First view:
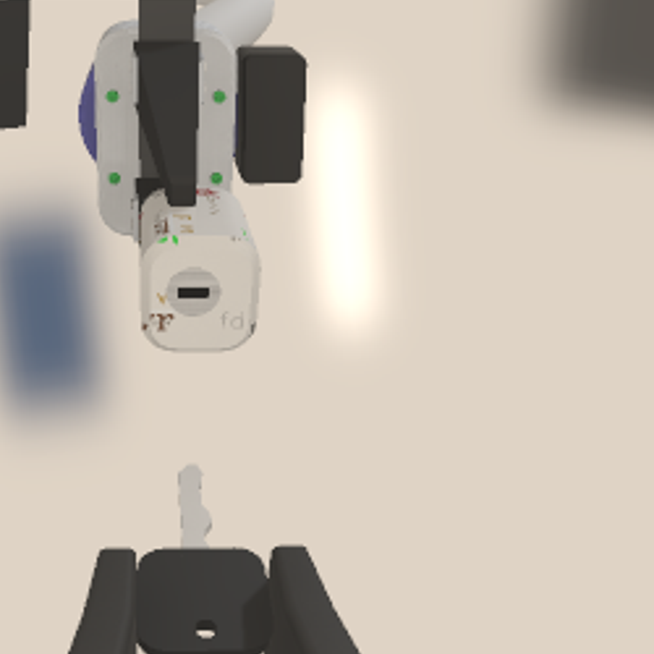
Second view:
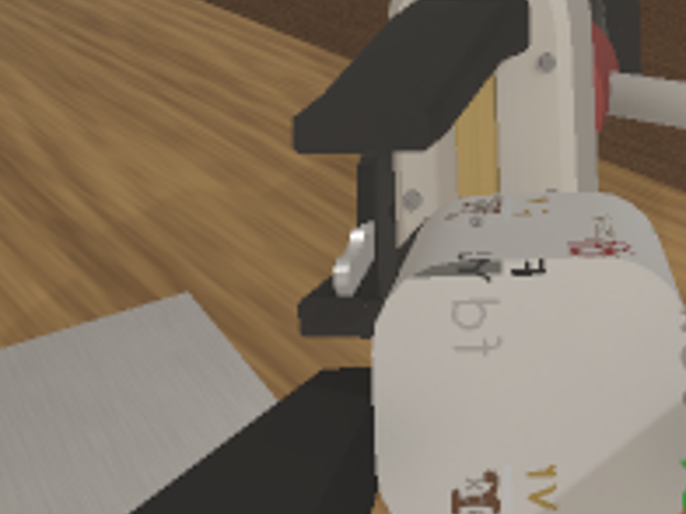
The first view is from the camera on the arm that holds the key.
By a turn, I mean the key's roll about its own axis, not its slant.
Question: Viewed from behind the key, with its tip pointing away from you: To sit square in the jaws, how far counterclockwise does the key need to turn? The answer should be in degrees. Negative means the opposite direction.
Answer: 0
